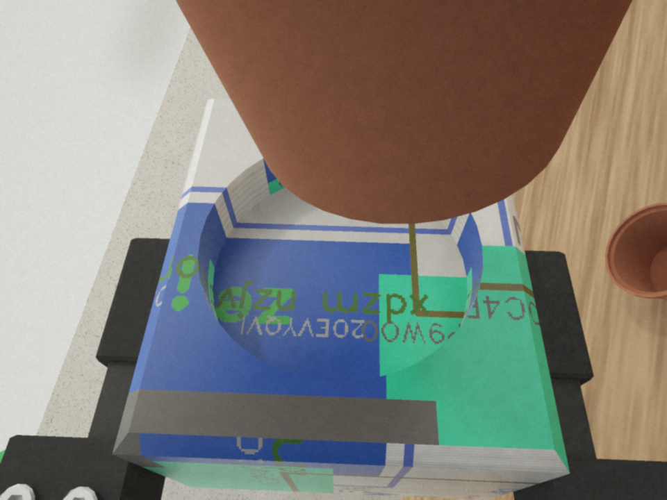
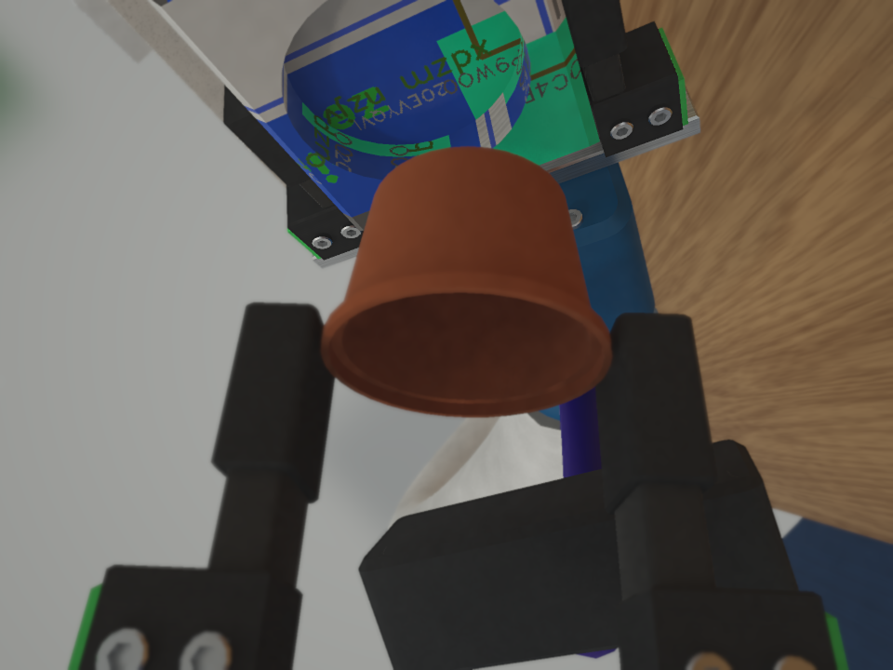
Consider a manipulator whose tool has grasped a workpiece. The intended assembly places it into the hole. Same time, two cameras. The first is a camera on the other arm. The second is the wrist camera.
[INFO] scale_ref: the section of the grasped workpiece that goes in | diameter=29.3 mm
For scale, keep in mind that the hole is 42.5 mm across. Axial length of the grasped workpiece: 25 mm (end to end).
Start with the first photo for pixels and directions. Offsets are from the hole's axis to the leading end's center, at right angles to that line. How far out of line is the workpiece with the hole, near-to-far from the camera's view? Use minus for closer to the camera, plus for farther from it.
-2.0 mm

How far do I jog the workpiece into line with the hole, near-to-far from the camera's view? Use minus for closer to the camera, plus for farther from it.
+2.0 mm

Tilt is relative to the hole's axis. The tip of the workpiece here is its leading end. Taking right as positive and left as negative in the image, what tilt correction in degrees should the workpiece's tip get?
-9°

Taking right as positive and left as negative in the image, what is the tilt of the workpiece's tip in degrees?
9°

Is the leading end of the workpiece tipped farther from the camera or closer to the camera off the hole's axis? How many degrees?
3 degrees closer
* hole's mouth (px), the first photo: (340, 241)
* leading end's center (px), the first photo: (405, 107)
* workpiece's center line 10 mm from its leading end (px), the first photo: (401, 6)
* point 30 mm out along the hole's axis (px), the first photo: (342, 72)
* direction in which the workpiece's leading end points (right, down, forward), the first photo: [0.15, 0.58, 0.80]
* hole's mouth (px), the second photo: (408, 94)
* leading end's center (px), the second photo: (469, 218)
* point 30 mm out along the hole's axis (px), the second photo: (427, 233)
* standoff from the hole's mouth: 28.0 mm
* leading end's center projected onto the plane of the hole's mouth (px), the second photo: (446, 90)
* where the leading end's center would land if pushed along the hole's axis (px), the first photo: (381, 255)
